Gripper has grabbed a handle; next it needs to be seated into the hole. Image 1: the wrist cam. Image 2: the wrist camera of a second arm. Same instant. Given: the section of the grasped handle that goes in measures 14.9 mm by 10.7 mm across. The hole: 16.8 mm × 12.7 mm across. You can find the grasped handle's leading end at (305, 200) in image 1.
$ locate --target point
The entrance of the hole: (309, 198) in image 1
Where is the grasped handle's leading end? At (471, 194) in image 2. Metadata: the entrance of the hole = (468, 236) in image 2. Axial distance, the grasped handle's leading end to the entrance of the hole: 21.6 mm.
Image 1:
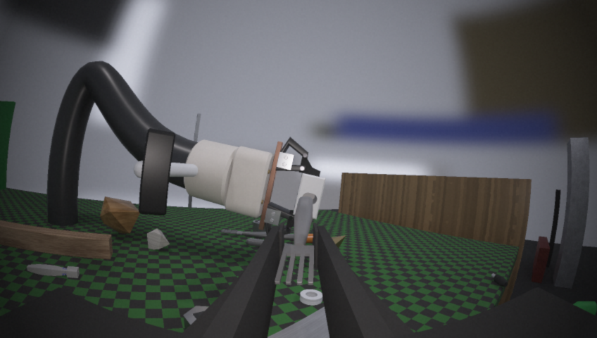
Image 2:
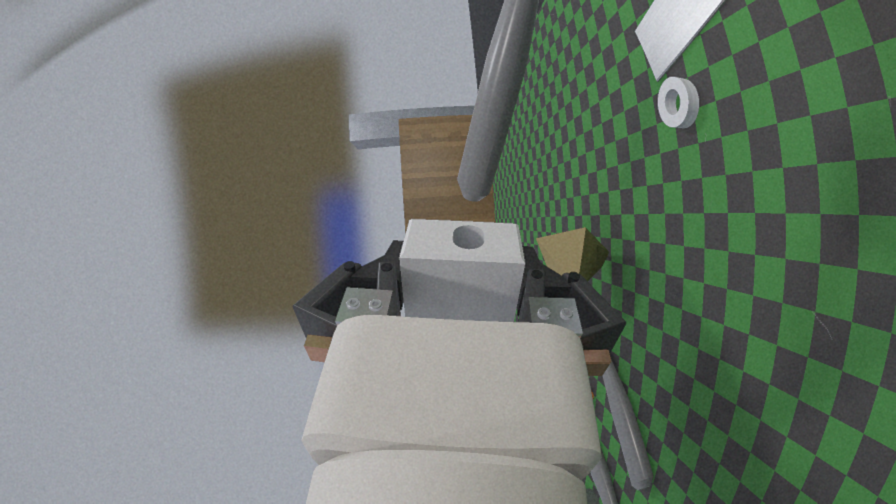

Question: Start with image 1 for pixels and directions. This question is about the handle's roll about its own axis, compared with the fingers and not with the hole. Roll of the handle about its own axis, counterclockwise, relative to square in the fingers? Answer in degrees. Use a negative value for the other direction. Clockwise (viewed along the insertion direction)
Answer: 2
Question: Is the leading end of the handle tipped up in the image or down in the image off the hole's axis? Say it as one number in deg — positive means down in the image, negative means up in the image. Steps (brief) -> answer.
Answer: Leading end at (305, 200)
50 mm back along its center line: (303, 218)
If it were straight, that would be at (307, 208)
The difference has a component of 10.5 px down in the image
At about 1.22 px/mm, that's 10.5 / 1.22 = 8.6 mm
Its rear end leans asin(8.6 / 50) = 10° that way, so its leading end points up in the image
Answer: -10
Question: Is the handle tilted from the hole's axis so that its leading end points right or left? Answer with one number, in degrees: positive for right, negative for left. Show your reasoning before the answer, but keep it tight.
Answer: Leading end at (305, 200)
50 mm back along its center line: (303, 218)
If it were straight, that would be at (307, 208)
The difference has a component of 4.4 px left
At about 1.25 px/mm, that's 4.4 / 1.25 = 3.5 mm
Its rear end leans asin(3.5 / 50) = 4° that way, so its leading end points right
Answer: 4
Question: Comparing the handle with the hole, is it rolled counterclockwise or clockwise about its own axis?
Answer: counterclockwise
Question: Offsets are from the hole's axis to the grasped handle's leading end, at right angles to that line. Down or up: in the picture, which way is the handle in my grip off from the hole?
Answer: up
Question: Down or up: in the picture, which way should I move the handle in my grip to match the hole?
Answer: down
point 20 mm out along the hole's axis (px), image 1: (310, 201)
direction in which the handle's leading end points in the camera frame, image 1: [0.07, -0.17, 0.98]
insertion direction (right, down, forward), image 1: [0.00, 0.00, 1.00]
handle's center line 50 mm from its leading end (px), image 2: (507, 56)
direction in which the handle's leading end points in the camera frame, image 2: [-0.18, 0.75, 0.64]
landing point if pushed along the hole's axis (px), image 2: (468, 243)
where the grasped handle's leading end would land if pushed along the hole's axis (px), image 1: (305, 197)
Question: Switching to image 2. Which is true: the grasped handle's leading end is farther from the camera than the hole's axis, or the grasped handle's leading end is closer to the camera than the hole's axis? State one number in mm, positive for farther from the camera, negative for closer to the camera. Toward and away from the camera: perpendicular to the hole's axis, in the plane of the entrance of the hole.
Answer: -4.9
